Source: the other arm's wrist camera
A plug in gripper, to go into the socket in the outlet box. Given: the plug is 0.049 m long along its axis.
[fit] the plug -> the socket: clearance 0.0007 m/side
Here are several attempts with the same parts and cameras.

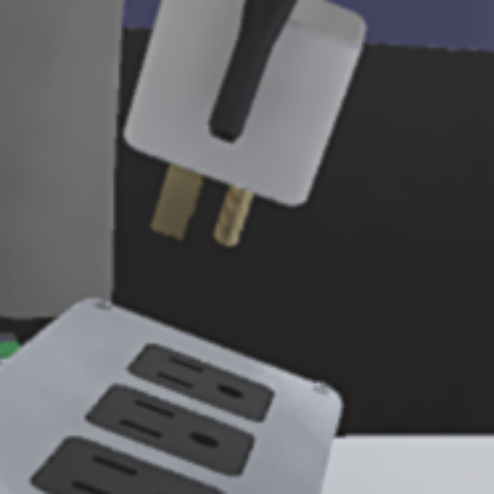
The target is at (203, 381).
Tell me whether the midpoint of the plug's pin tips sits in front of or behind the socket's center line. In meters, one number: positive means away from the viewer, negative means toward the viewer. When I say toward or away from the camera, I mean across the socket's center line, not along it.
-0.001
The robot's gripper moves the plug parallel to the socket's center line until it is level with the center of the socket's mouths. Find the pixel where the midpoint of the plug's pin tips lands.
(149, 363)
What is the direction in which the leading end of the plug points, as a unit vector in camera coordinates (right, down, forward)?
[-0.35, 0.81, 0.47]

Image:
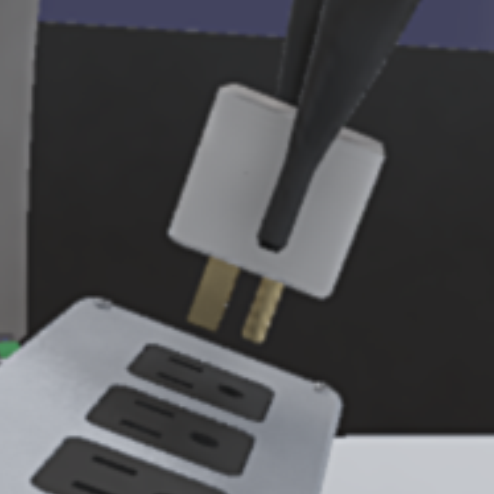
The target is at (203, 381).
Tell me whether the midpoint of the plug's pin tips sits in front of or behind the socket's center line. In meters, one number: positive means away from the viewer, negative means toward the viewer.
0.017
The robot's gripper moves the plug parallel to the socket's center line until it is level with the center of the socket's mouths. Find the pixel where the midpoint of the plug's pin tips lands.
(214, 360)
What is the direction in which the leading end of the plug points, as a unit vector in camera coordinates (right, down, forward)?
[-0.37, 0.90, 0.25]

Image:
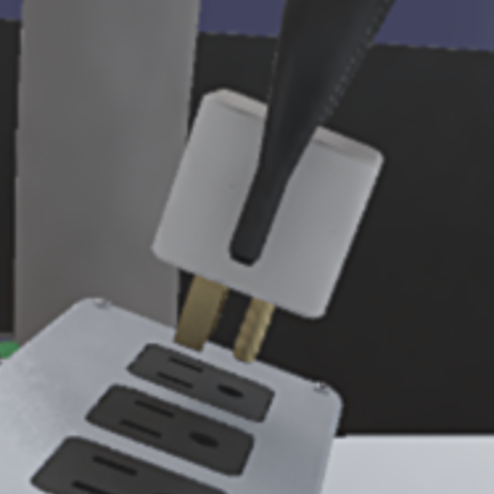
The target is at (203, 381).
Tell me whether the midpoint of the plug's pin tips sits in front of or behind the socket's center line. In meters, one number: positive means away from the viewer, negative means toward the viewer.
0.000
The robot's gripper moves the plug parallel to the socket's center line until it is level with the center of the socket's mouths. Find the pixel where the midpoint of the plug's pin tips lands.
(203, 381)
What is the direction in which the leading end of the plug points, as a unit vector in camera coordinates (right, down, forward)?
[-0.37, 0.89, 0.28]

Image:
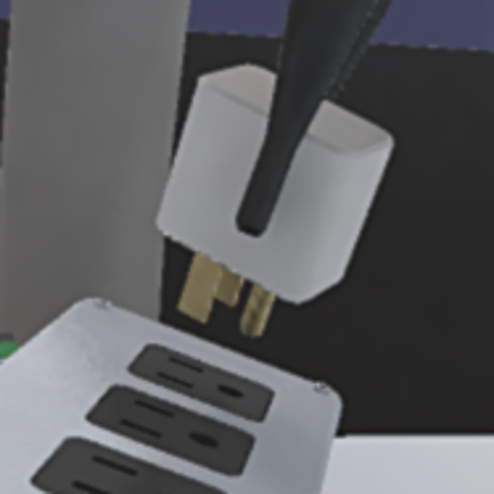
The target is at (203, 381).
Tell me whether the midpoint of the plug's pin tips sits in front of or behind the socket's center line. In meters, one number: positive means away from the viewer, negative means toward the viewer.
0.010
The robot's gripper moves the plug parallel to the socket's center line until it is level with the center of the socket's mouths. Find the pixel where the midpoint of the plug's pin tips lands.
(208, 368)
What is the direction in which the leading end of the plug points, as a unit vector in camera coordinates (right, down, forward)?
[-0.35, 0.81, 0.47]
